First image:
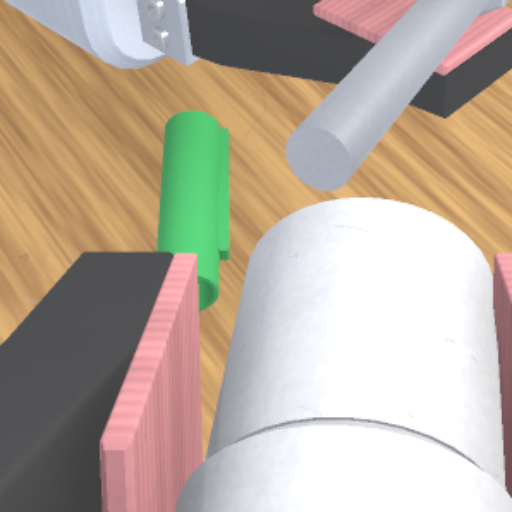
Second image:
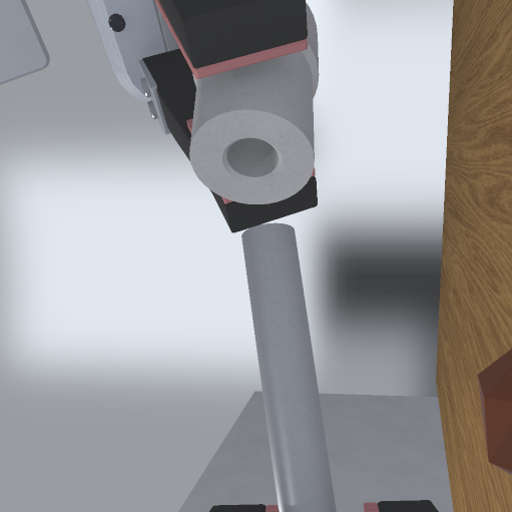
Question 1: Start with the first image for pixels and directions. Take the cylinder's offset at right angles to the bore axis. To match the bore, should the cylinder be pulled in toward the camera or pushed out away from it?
Pulled in
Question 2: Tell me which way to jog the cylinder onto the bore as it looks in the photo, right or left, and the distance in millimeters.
Right, 7.7 millimeters
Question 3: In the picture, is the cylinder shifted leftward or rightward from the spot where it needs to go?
It's shifted leftward.
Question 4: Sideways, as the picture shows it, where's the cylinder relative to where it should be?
Too far left
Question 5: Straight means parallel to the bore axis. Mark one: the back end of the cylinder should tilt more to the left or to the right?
left
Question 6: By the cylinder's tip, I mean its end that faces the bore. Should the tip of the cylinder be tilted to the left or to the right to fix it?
The tip should be tilted to the right.
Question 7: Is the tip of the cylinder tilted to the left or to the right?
The tip is tilted to the left.
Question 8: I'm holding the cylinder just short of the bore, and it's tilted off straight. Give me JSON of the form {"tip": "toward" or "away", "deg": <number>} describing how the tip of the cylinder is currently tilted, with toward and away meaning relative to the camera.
{"tip": "toward", "deg": 5}
